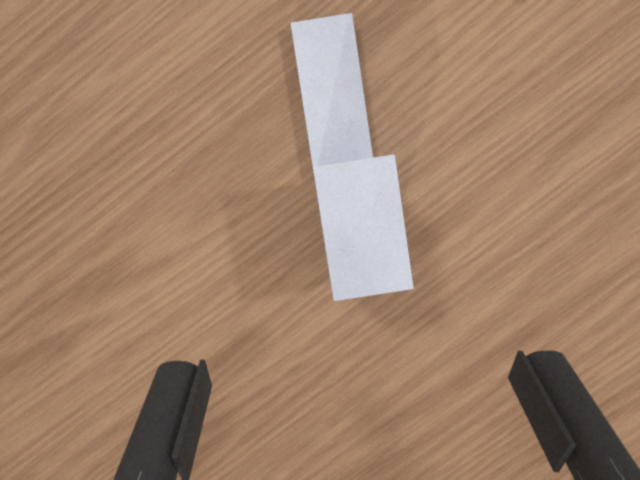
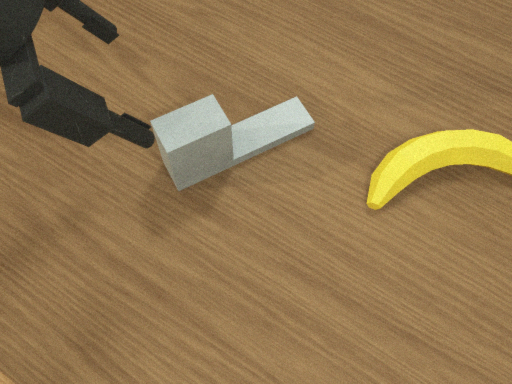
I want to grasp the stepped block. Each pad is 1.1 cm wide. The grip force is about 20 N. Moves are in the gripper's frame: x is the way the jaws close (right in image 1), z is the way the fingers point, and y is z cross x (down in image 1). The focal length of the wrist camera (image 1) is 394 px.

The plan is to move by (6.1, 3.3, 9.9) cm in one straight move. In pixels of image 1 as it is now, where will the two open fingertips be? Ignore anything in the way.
(375, 253) and (532, 249)

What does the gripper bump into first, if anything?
The stepped block

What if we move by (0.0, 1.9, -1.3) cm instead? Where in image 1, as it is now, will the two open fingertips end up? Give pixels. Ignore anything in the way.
(211, 455) and (514, 446)

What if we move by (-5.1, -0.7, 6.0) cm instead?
(110, 237) and (322, 231)

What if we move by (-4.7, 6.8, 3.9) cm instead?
(151, 400) and (334, 395)

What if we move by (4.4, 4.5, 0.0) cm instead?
(362, 455) and (608, 448)
